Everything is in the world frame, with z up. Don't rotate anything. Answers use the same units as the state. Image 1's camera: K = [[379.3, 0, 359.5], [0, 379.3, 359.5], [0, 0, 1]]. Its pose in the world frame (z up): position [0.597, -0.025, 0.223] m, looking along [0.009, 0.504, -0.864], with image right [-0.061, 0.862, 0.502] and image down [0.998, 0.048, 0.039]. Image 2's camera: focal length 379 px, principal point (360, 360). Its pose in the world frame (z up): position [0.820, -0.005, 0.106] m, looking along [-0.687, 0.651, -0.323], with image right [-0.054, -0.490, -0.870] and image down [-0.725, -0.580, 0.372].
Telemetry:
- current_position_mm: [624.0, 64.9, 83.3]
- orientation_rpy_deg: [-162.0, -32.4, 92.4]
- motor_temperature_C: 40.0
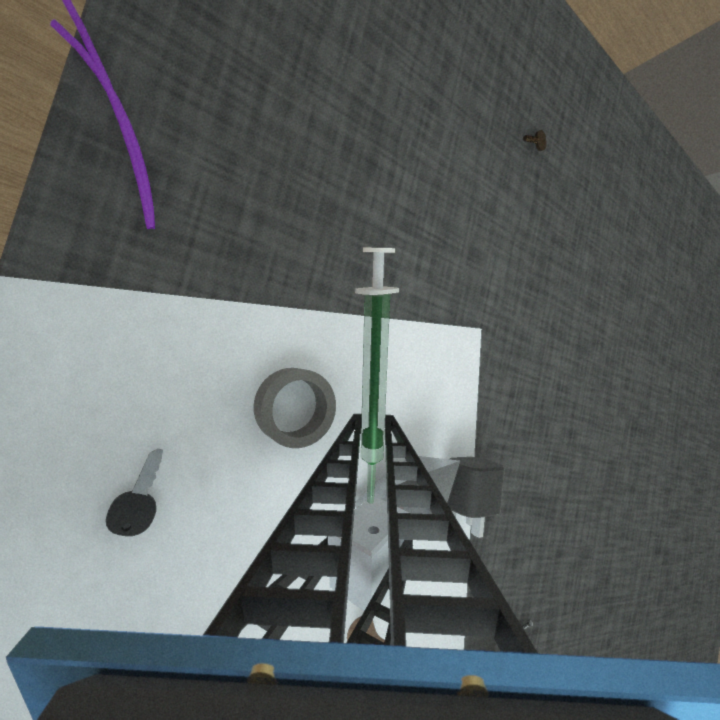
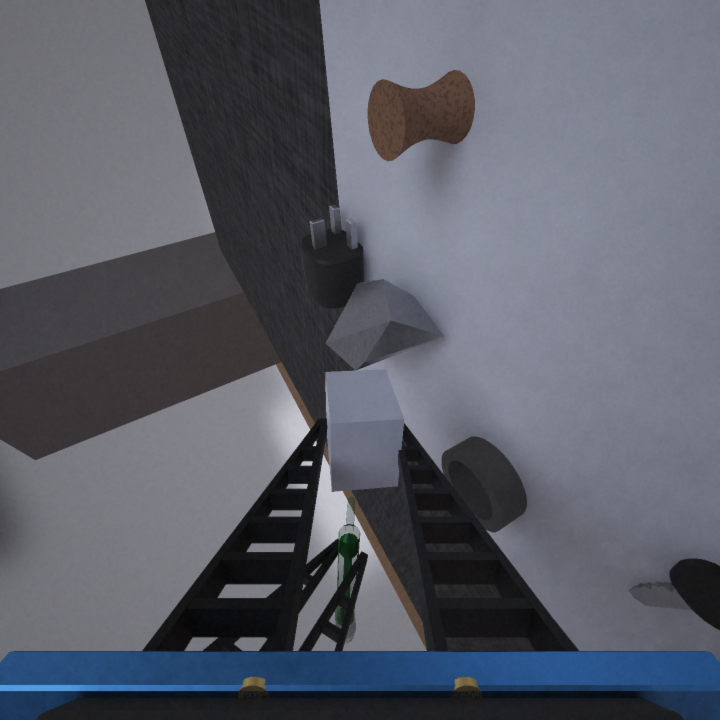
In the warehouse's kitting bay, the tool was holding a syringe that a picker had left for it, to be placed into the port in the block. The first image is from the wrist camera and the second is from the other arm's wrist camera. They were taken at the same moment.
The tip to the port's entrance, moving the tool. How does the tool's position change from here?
[15.4, 4.8, -3.0]
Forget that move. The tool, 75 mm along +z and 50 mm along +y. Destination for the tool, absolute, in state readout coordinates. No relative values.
[624.0, 114.9, 158.3]
